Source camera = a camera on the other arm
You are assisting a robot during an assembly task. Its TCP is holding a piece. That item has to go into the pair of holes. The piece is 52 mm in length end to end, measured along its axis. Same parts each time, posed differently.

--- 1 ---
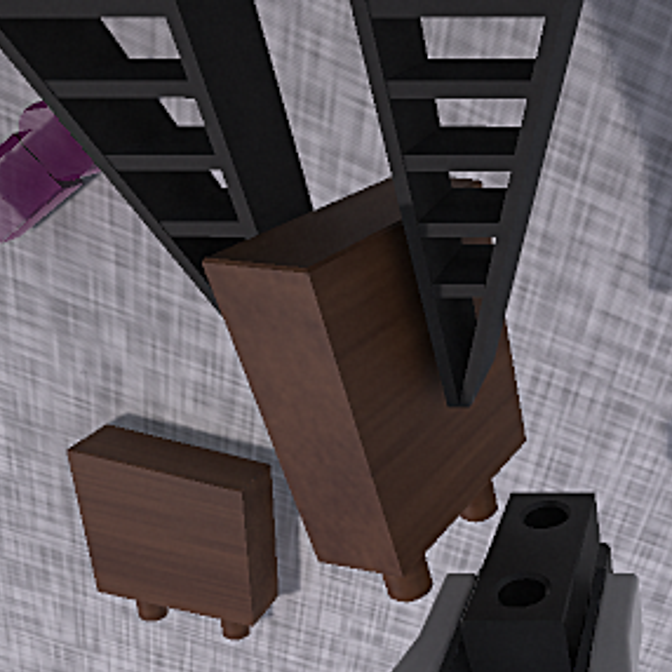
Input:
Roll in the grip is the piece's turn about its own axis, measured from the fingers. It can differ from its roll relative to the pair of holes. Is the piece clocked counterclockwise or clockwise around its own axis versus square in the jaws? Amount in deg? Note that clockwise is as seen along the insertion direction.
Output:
Clockwise, 15 degrees
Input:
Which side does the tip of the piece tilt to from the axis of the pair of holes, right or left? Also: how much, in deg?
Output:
0 degrees
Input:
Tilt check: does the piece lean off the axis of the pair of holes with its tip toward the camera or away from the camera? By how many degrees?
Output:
Away, 2 degrees

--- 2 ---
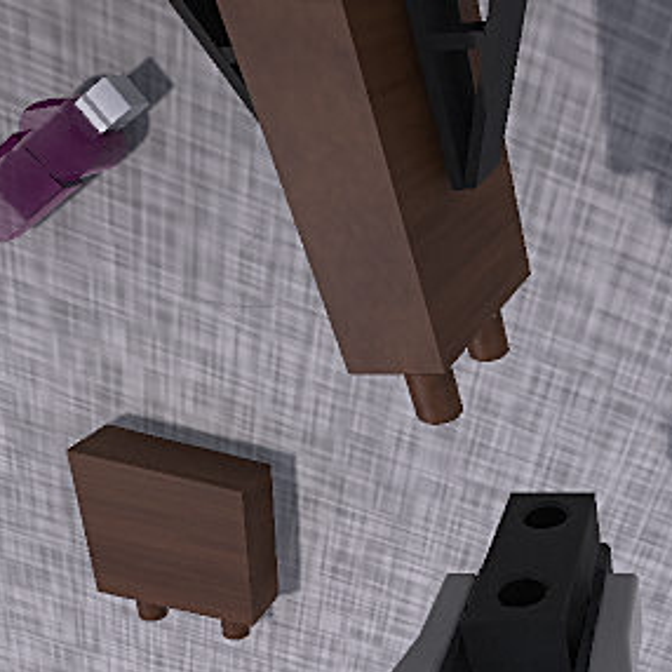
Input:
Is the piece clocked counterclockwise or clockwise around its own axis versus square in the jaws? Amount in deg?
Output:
Clockwise, 6 degrees
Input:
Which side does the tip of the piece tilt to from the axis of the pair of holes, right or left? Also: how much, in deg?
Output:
Right, 3 degrees
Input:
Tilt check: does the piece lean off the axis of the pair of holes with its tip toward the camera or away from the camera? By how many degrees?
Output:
0 degrees
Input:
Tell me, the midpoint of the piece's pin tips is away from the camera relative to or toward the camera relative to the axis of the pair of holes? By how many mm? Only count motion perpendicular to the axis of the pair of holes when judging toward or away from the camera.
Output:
Away, 10.1 mm

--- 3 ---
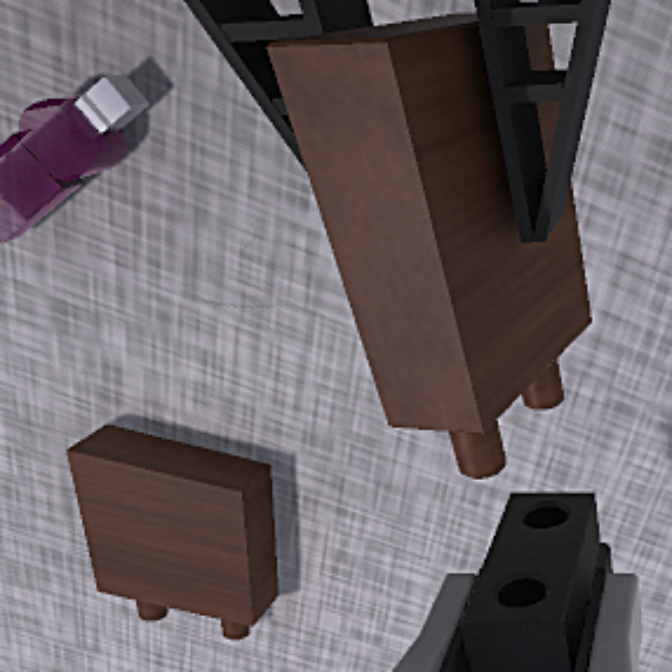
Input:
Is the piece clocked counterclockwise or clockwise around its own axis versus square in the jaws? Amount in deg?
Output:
Clockwise, 13 degrees
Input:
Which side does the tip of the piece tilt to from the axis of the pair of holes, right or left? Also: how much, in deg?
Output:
Right, 3 degrees
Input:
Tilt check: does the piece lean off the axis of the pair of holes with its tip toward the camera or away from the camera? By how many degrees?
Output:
Toward, 1 degree
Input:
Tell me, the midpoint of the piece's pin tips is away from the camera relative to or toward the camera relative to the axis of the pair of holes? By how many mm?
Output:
Toward, 0.2 mm

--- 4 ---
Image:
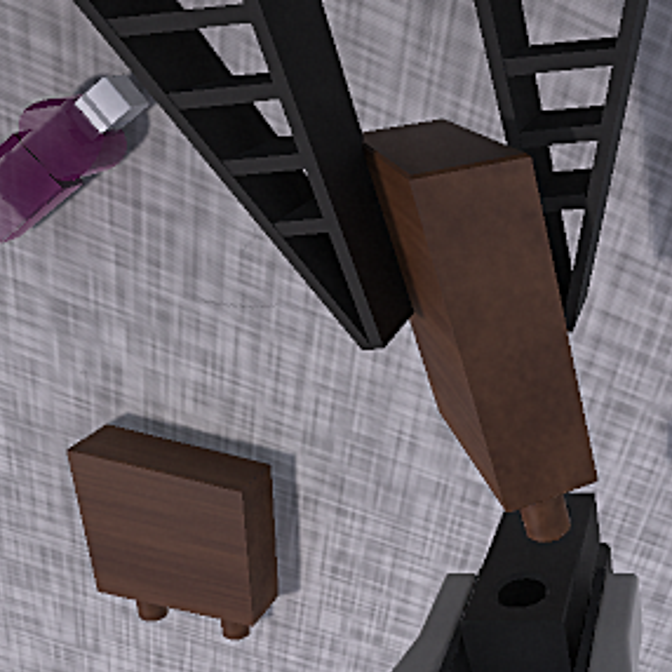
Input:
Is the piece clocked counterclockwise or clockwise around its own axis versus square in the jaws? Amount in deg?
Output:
Counterclockwise, 29 degrees
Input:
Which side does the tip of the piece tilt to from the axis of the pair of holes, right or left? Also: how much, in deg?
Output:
Right, 5 degrees
